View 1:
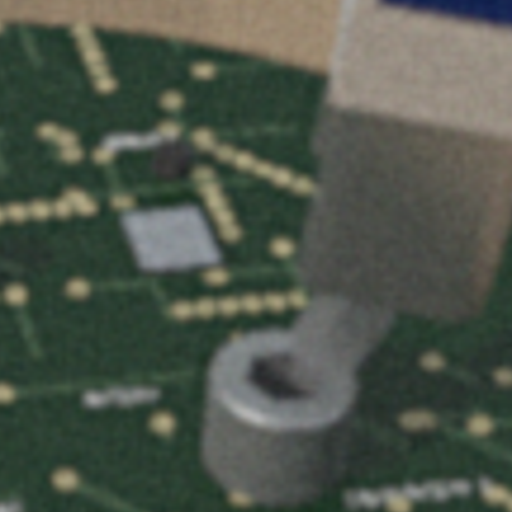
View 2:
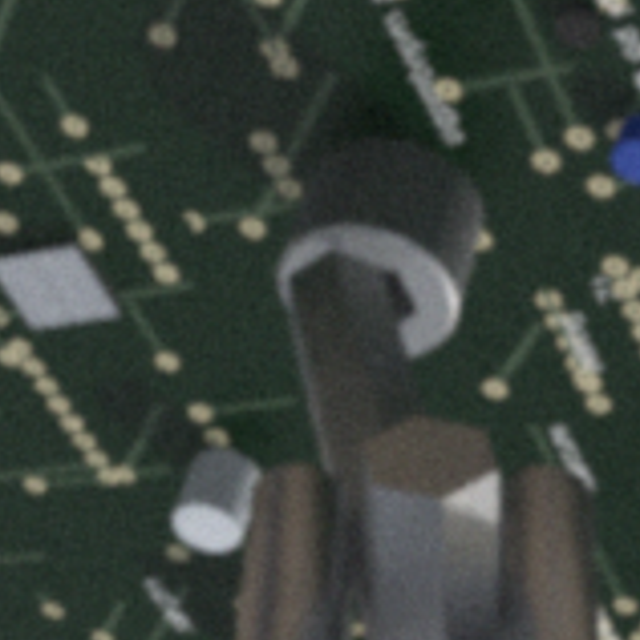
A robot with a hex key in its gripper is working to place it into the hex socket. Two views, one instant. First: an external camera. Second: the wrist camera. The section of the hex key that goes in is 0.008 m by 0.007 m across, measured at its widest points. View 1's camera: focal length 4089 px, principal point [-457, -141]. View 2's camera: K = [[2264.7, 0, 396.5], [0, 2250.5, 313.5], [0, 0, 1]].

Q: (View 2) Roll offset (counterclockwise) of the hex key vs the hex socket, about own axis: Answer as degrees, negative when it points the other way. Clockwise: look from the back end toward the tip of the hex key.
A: -21
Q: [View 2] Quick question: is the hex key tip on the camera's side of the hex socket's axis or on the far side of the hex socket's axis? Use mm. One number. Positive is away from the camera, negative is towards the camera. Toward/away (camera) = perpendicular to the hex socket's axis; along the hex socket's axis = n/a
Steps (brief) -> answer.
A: View 2: tip at [333, 290], hex socket at [365, 297]
View 1: tip at [328, 346], hex socket at [284, 376]
Let g be the gap along the axis, d the offset away from view 2's camera, and s the offset to the right in view 2
s ≈ -2.4 mm
In view 2 it looks 0.2 mm out along the axis: 0.73 g + 0.69 d + 0.01 s = 0.2
In view 1 it looks 3.8 mm across the axis (right is positive): -0.96 d - 0.27 s = 3.8
Solving: g = 3.4 mm, d = -3.3 mm
Final answer: -3.3
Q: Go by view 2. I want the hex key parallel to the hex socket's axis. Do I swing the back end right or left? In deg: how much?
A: Left, 18°
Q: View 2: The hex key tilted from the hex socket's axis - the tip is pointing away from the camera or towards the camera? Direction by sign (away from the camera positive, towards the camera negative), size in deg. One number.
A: 19
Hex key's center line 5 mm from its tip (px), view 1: [342, 325]
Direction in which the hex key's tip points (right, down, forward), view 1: [-0.11, 0.51, 0.85]
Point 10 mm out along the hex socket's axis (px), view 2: [335, 391]
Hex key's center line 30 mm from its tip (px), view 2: [401, 536]
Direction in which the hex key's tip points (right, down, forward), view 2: [-0.17, -0.53, 0.83]
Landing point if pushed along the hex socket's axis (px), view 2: [344, 259]
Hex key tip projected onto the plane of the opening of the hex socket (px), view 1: [324, 372]
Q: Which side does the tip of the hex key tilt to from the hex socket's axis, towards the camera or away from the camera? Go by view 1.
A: Away
